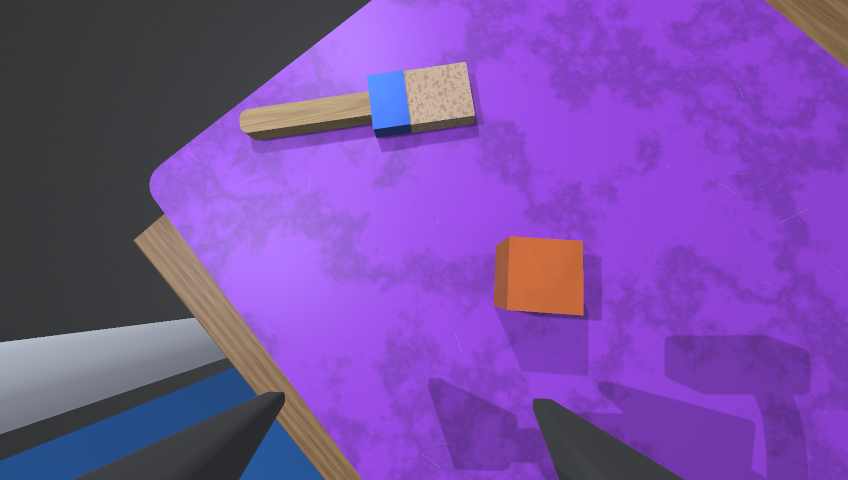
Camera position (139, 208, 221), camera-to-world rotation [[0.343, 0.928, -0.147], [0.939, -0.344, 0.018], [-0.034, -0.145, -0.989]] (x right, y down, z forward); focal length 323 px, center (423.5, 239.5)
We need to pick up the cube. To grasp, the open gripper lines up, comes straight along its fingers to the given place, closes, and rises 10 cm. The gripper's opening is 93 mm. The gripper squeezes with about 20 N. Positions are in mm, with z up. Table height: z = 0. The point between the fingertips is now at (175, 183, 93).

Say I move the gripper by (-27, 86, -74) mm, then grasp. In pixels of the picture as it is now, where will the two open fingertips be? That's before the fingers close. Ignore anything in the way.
(458, 265) and (610, 266)

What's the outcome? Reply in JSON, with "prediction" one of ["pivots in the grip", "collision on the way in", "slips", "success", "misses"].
{"prediction": "success"}

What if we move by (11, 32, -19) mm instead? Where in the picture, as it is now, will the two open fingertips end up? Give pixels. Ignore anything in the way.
(381, 381) and (599, 386)

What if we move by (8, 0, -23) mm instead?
(313, 397) and (523, 402)

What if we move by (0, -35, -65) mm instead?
(278, 381) and (440, 385)

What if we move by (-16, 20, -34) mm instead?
(346, 328) and (537, 331)

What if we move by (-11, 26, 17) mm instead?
(325, 355) and (609, 361)

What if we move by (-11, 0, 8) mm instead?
(265, 374) and (527, 380)

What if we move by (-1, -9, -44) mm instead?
(307, 373) and (489, 377)

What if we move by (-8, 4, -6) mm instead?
(294, 370) and (529, 375)
